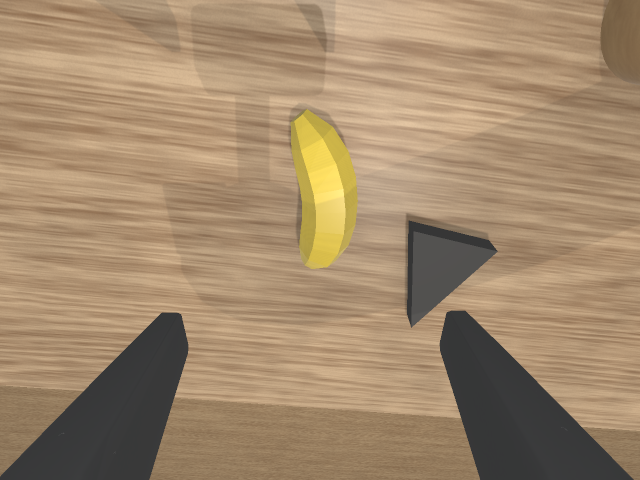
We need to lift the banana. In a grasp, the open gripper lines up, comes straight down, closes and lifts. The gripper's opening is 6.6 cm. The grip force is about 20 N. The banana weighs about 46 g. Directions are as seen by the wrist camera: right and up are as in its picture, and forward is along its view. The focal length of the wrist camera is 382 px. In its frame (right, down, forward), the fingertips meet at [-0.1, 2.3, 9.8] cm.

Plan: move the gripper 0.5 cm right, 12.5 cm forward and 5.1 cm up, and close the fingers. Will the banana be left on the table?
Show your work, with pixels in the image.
Open fingertips: [268, 191] and [382, 191]
Their height above the table: 0.7 cm
Way in: clear.
The fingers overlap it by 2.0 cm from their tips.
Width at the pads: 3.2 cm
Once gripped, the pads press on it about 5° from head-on.
Weight: about 46 g
Center of mass: [324, 201], 0.3 cm horizontally from the middle of where it's gripped
The pads can hold that.
Answer: No.

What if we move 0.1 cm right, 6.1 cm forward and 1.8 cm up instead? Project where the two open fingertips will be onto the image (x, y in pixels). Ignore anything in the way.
[240, 251] and [399, 250]

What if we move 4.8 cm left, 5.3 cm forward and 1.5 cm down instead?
[109, 337] and [277, 336]
